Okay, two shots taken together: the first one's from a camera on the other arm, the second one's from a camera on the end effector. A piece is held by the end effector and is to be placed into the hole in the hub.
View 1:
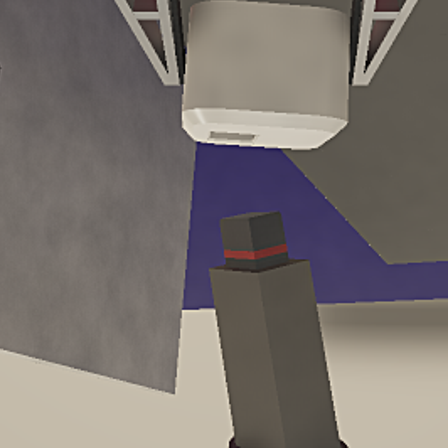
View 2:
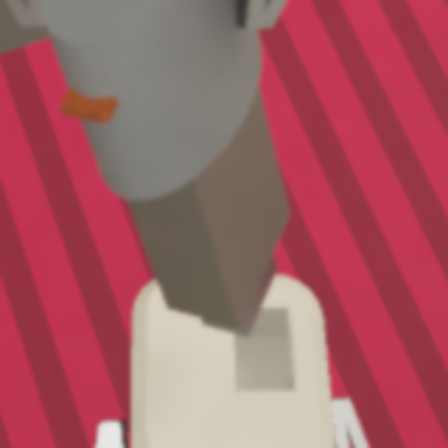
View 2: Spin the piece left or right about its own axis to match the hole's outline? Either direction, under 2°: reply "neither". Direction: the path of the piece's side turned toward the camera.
Right
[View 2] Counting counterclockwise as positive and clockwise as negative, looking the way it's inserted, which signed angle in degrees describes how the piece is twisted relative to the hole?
-25°
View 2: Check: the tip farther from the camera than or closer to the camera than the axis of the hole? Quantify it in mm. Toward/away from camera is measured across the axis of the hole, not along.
Closer, 1 mm
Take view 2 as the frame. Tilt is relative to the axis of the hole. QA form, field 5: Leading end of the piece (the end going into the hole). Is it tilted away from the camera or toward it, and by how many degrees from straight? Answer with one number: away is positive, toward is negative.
-3°
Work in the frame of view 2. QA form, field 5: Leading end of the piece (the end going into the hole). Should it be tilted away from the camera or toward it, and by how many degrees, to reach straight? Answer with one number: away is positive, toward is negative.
3°
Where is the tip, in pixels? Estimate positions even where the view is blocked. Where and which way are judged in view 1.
(249, 215)
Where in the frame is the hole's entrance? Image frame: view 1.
(232, 137)
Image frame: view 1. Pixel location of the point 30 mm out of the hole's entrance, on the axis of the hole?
(222, 285)
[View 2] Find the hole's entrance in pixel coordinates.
(262, 346)
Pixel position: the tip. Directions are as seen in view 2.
(241, 299)
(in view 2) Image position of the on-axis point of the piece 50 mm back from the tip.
(175, 80)
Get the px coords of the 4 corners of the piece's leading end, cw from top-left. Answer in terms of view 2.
(235, 262), (276, 273), (247, 338), (205, 326)
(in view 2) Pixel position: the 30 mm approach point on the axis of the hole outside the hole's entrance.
(276, 247)
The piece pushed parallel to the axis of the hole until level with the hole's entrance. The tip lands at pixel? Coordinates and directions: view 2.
(236, 349)
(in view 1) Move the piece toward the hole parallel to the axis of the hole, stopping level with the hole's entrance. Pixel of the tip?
(253, 138)
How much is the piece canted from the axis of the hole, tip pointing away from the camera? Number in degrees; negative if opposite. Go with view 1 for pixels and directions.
-6
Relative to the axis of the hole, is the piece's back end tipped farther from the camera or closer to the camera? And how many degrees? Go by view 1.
Farther, 6°
